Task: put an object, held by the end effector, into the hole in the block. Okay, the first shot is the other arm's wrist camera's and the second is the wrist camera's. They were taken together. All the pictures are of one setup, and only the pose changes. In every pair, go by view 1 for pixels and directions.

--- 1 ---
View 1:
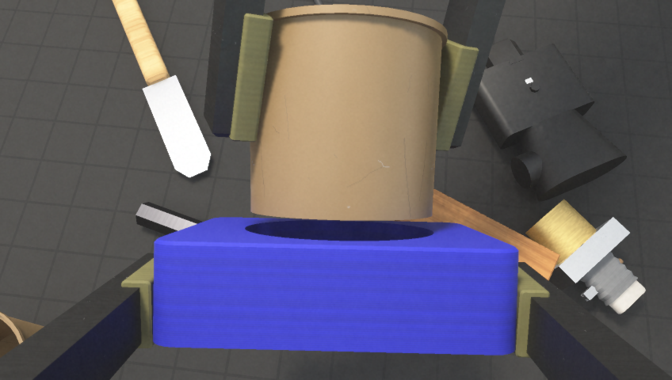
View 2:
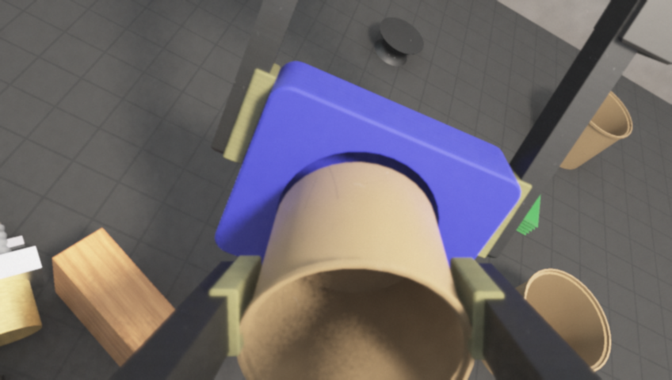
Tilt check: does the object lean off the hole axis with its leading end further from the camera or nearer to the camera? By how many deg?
0 degrees

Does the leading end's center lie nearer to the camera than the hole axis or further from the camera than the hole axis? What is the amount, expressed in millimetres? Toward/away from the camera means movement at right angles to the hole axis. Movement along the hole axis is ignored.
Further, 0.3 mm

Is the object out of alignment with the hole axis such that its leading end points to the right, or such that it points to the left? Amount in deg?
0 degrees
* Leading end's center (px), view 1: (341, 212)
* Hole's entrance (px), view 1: (339, 228)
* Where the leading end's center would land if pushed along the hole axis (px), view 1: (340, 228)

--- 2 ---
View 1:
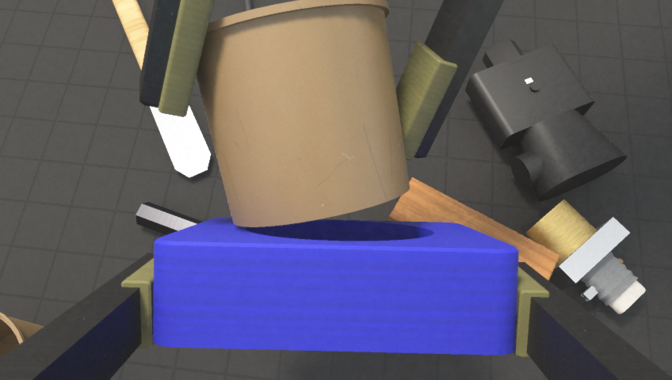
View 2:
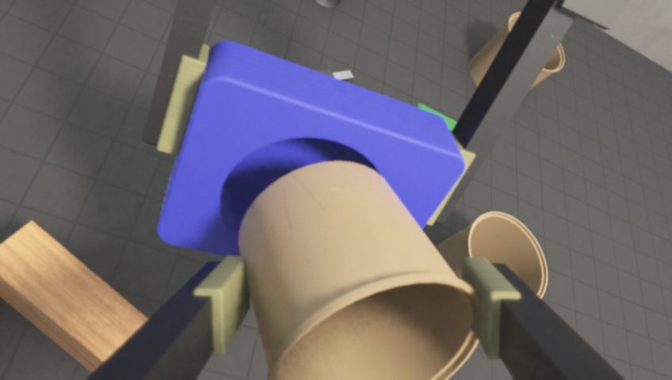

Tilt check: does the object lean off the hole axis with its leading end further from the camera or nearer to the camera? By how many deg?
Further, 6 degrees

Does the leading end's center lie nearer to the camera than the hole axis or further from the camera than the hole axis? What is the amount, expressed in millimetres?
Further, 1.2 mm

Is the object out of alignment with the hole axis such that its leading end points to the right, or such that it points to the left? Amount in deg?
Right, 12 degrees
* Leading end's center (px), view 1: (321, 202)
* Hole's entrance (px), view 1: (339, 228)
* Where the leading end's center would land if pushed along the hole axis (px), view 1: (320, 228)
